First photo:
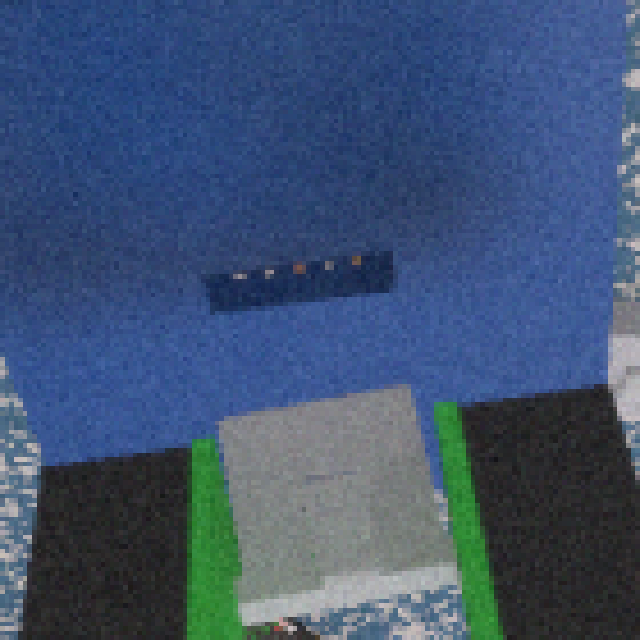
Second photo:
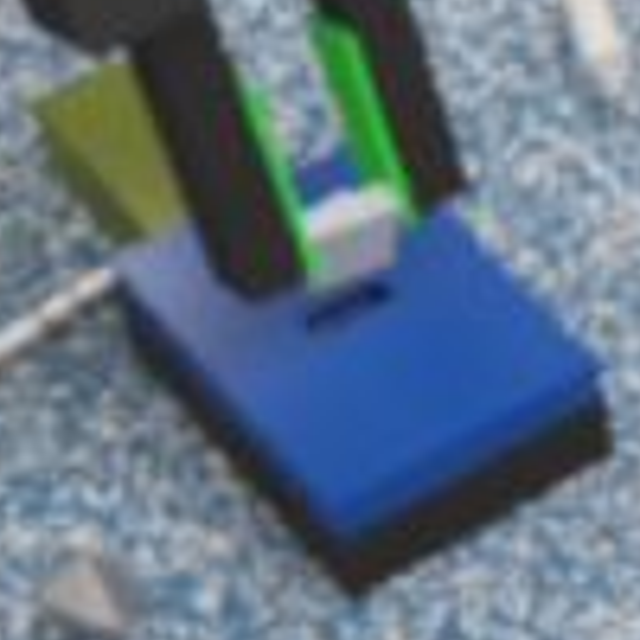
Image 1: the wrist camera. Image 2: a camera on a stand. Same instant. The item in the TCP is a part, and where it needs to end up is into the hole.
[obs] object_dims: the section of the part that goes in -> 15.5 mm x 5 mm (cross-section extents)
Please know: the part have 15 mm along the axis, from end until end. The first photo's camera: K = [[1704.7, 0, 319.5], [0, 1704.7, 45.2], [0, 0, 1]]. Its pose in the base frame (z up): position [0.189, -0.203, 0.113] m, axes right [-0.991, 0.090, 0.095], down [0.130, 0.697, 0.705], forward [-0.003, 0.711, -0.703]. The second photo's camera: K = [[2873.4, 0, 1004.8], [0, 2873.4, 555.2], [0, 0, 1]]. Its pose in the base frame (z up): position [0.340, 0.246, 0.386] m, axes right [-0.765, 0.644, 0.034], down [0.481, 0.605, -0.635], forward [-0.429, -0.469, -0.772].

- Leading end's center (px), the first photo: [313, 411]
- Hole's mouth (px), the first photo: [300, 283]
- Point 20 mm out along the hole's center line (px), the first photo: [323, 494]
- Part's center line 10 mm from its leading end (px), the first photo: [338, 531]
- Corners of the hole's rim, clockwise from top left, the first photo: [201, 276], [392, 251], [396, 290], [210, 314]
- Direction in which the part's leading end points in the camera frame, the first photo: [-0.19, -0.80, 0.56]
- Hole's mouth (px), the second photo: [348, 307]
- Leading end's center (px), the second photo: [345, 268]
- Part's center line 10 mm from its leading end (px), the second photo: [346, 230]
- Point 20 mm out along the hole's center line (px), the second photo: [331, 223]
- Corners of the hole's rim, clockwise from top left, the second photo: [300, 319], [379, 278], [396, 295], [317, 337]
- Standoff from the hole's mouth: 1.13 cm
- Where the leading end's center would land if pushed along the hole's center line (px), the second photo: [354, 314]
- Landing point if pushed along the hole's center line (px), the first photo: [301, 298]
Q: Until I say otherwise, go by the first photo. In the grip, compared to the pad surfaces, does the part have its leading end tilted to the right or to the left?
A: Left
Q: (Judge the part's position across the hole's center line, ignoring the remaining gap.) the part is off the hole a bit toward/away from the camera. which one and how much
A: away, 2.1 mm
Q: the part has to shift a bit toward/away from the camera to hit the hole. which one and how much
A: toward, 2.1 mm
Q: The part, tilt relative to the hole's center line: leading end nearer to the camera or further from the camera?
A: Nearer
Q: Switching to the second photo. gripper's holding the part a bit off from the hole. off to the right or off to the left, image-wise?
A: to the right
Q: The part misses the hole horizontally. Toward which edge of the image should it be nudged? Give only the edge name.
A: left
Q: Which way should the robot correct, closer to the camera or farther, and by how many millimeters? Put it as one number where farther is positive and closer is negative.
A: +2.0 mm
